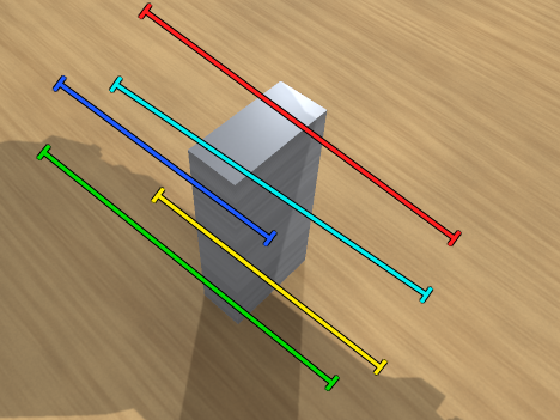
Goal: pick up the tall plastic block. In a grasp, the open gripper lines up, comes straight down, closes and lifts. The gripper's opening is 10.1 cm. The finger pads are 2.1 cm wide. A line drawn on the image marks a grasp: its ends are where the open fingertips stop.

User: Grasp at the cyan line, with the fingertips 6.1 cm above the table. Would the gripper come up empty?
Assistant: No.
